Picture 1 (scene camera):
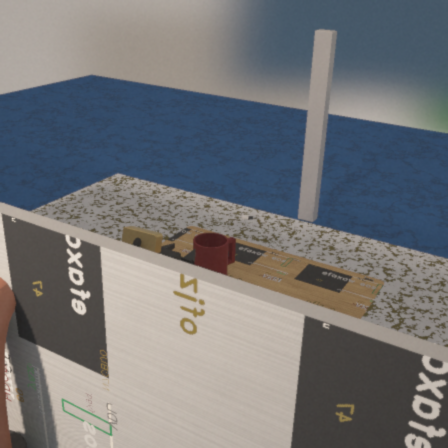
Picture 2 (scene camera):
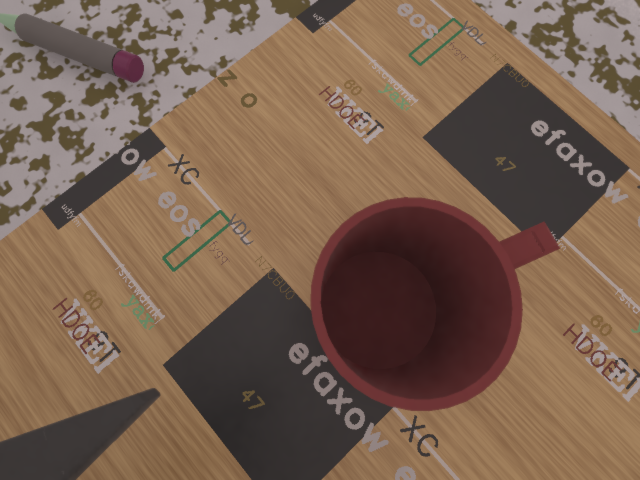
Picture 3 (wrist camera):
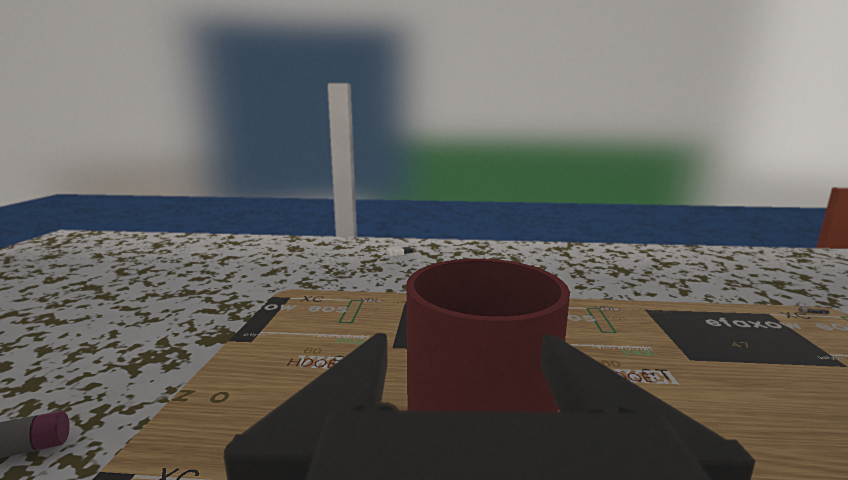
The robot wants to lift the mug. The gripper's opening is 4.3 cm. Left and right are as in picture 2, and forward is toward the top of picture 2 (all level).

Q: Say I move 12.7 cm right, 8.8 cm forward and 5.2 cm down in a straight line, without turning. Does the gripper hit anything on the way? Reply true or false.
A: true
